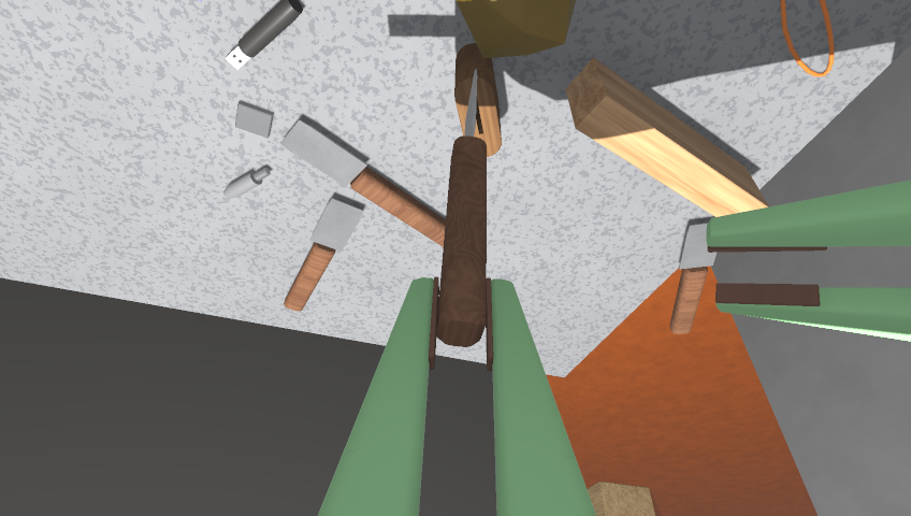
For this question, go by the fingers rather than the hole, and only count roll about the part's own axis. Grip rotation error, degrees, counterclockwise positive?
-8°
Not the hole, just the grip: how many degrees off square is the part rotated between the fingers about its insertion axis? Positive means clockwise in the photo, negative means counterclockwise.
8°
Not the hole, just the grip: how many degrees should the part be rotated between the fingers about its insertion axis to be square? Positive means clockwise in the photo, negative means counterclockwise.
-8°
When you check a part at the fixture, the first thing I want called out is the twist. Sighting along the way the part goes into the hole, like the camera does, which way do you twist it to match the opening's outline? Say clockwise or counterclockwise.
counterclockwise
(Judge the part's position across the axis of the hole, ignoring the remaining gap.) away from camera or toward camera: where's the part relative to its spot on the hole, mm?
toward camera, 15 mm
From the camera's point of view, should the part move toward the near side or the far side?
Toward the far side.
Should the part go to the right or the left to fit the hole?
It should go to the right.
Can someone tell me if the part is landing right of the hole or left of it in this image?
It's landing left of it.
